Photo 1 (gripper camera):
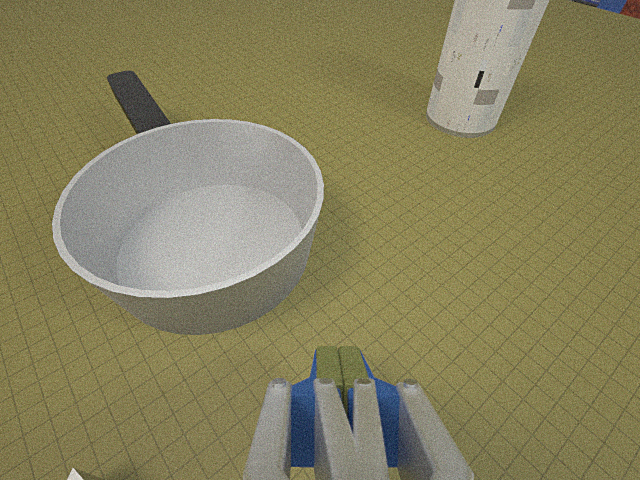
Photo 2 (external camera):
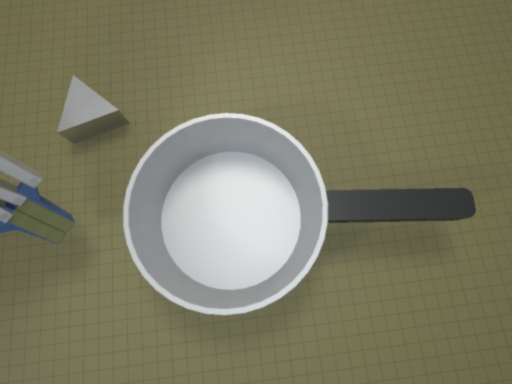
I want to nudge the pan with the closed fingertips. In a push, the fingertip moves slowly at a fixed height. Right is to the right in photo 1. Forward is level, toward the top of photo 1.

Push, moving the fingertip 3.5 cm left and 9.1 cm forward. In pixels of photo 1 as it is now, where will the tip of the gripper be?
[272, 221]

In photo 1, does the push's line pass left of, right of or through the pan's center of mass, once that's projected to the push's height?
Right of it

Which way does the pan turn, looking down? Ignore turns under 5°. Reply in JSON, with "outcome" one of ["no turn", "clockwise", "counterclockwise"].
{"outcome": "counterclockwise"}
